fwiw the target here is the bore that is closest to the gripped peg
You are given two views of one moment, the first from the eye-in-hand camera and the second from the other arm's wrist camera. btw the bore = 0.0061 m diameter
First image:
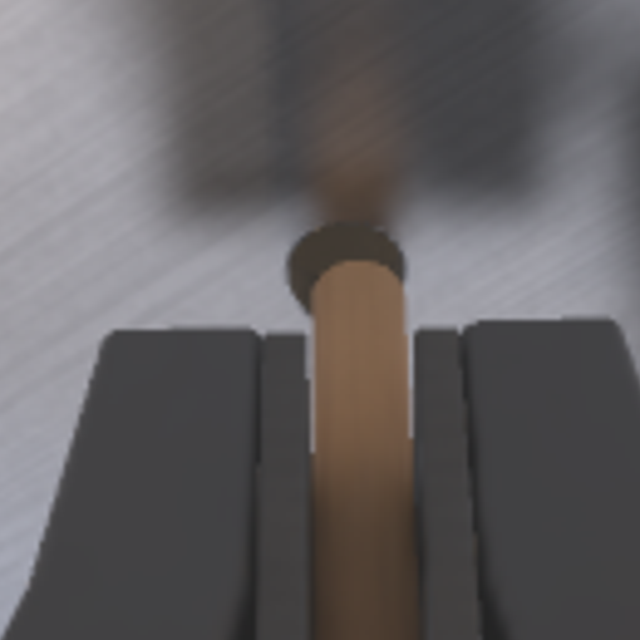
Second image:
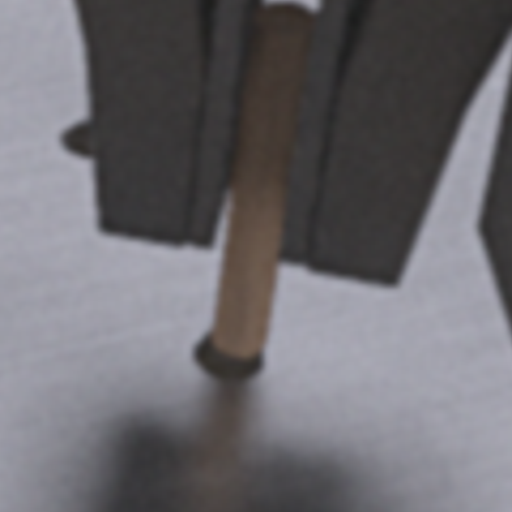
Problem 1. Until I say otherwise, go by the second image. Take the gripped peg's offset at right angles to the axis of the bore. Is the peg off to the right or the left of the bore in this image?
The right
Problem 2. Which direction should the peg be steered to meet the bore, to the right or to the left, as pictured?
It should be steered to the left.
